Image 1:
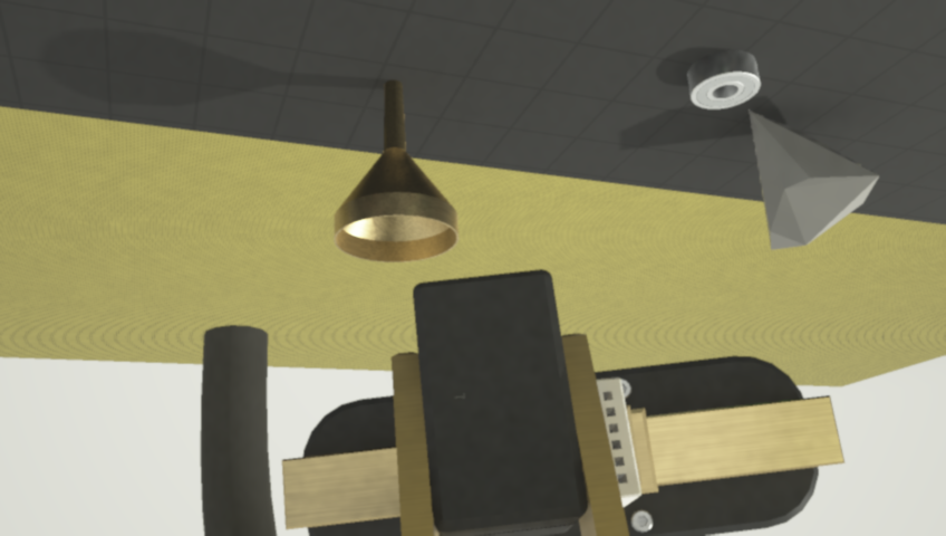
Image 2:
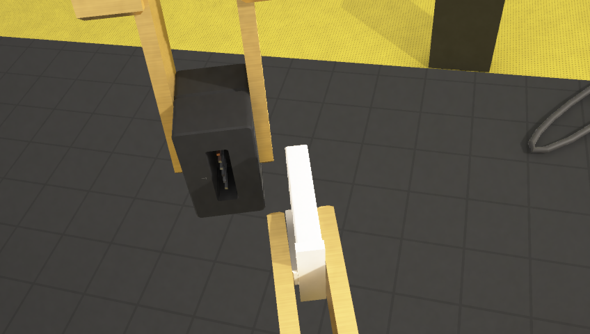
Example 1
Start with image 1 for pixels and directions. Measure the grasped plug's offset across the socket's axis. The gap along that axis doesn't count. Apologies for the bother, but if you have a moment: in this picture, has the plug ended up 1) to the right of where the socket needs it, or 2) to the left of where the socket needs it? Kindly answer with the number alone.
1
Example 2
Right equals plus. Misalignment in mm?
18 mm
